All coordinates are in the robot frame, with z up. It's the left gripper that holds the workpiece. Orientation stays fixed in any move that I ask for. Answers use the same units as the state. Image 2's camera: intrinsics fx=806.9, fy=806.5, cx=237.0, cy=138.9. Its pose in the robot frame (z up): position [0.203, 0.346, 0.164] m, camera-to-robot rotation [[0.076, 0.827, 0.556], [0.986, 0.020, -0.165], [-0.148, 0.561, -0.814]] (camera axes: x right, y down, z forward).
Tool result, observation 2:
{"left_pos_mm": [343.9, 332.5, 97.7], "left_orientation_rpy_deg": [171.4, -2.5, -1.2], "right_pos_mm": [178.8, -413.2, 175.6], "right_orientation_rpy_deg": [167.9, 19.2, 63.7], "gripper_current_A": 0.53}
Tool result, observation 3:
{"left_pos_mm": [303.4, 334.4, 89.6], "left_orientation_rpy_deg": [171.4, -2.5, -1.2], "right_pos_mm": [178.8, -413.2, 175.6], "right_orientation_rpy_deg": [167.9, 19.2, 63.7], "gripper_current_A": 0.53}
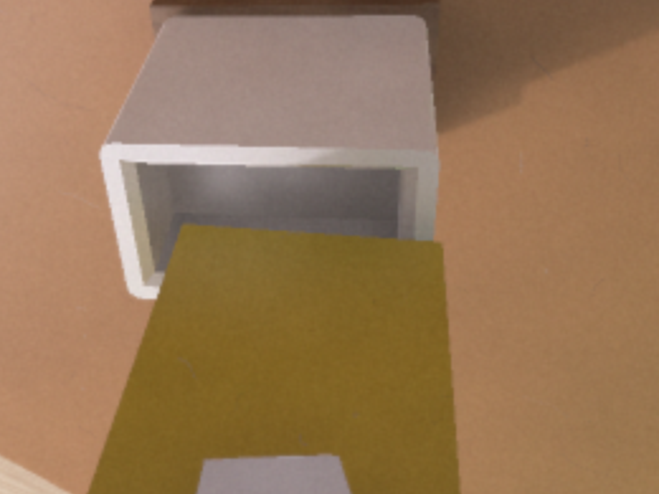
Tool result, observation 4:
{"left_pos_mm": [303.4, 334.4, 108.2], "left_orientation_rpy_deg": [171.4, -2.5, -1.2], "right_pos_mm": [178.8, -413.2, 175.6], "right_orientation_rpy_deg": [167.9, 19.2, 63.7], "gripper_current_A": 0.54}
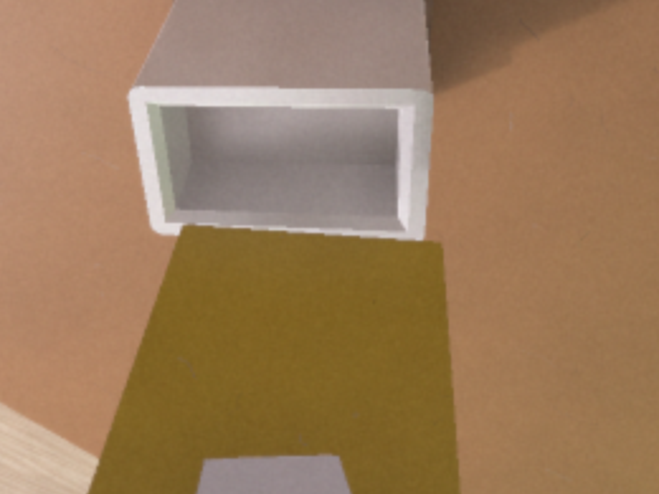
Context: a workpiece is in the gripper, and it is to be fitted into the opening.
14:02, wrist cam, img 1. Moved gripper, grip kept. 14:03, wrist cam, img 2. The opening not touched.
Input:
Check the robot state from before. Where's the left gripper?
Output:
[303.4, 334.4, 108.2]

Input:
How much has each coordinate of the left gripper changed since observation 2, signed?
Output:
[-40.5, 1.9, 10.5]

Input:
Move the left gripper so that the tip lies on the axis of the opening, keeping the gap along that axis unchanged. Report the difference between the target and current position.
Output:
[-9.9, -6.9, 0.0]
